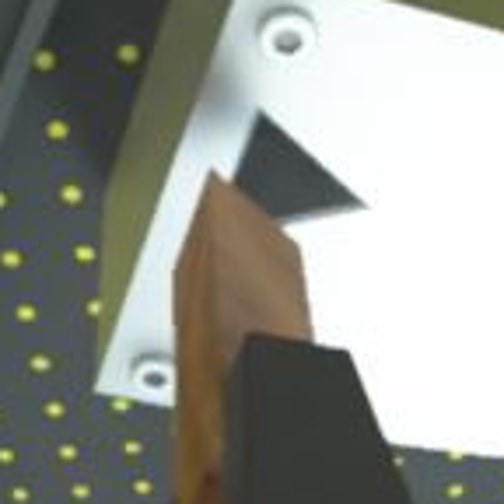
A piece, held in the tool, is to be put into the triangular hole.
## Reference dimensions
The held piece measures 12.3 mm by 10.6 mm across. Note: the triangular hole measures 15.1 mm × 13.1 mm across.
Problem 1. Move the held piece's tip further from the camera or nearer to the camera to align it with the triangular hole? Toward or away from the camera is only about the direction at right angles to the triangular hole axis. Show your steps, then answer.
Leading end at [228, 228], triangular hole at [279, 187]
Gap along the axis ≈ 8.2 mm
Pushed straight in, it lands at [224, 172]
Its miss has a component of 19.6 px nearer to the camera
Scale that way ≈ 8.21 px/mm
Offset = 19.6 / 8.21 = 2.4 mm
Final answer: Further
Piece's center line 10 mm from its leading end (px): [232, 300]
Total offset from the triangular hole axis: 5.6 mm
